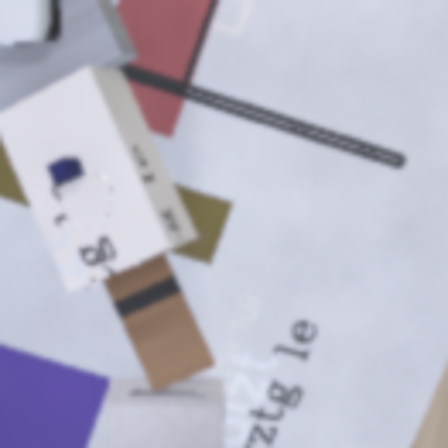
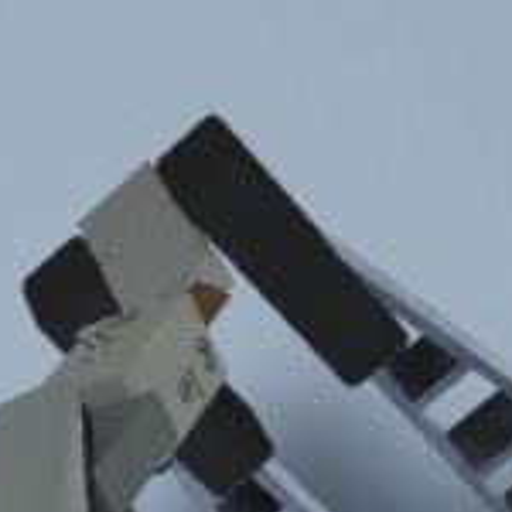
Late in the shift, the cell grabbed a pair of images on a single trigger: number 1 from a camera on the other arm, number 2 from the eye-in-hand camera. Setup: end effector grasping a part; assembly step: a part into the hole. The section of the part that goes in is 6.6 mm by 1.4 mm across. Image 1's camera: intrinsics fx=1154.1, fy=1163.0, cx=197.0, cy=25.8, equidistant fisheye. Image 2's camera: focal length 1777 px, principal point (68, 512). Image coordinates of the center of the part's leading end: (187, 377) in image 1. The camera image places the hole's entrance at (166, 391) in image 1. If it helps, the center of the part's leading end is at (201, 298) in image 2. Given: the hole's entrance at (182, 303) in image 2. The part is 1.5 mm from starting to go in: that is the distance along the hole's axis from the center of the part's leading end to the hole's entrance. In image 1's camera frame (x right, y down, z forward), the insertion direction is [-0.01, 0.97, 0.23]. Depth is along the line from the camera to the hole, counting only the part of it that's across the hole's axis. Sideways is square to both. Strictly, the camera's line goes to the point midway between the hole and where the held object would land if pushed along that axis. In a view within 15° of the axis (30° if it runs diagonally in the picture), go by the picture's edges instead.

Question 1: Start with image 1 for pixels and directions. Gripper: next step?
Tilt the part's back end 25 degrees to the right and 26 degrees toward the viewer, pivoting on its leading end. Turn it 12 degrees anticlockwise, as seen from its back end. Move the part 1.9 mm to the left. Then slide it straight in.
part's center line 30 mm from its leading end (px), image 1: (51, 76)
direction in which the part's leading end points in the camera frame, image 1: [0.42, 0.89, -0.19]
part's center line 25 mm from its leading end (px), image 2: (106, 417)
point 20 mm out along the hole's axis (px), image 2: (242, 405)
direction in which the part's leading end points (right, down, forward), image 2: [0.39, -0.51, 0.77]
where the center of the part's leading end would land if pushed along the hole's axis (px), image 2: (196, 291)
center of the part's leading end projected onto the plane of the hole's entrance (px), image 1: (187, 391)
